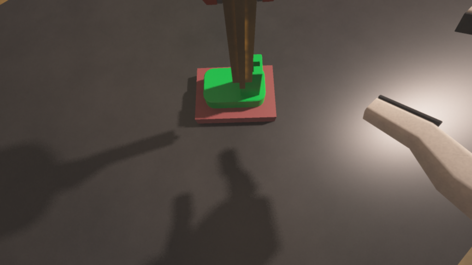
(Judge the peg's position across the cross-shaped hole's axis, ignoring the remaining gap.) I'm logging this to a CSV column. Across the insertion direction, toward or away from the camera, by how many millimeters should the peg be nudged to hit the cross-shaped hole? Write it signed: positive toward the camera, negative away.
-17.9

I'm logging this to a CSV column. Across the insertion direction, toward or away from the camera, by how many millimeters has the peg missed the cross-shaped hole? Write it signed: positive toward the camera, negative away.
17.9

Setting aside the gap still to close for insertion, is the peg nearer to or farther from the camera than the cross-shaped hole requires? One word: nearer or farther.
nearer

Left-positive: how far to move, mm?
-6.3 mm
